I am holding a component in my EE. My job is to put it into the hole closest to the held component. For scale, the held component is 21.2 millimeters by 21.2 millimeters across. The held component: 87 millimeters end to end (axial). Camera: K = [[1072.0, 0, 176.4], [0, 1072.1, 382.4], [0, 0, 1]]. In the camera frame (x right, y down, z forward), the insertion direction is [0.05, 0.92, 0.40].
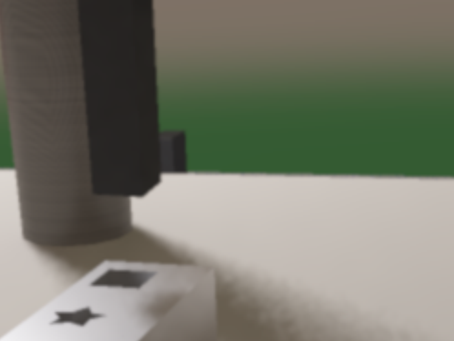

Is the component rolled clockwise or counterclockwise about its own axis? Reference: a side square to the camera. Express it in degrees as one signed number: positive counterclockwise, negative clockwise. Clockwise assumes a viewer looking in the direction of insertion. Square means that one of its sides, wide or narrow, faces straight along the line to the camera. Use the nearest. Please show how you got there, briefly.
Across its bottom, its midline runs from (102, 186) to (152, 189)
Square to the camera, that would run from (100, 189) to (154, 186)
So it's rolled about 23° clockwise
So: -23

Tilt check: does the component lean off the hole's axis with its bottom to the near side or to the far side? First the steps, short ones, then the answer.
If it were straight, the component would be seen about 77° from end-on
It's seen about 73° from end-on
Its rear end leans 77 - 73 = 4° to the near side, so its bottom points to the far side
So: far side

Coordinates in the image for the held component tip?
(127, 188)

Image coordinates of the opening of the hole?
(123, 278)

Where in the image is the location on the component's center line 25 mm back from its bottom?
(123, 125)

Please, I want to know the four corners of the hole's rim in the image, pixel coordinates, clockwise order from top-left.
(87, 285), (109, 269), (158, 271), (138, 288)

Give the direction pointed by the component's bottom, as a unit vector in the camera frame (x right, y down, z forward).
[0.04, 0.89, 0.46]

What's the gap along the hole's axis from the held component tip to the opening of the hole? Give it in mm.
35.1 mm

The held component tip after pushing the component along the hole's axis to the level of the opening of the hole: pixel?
(133, 273)

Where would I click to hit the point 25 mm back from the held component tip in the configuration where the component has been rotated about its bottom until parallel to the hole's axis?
(122, 124)
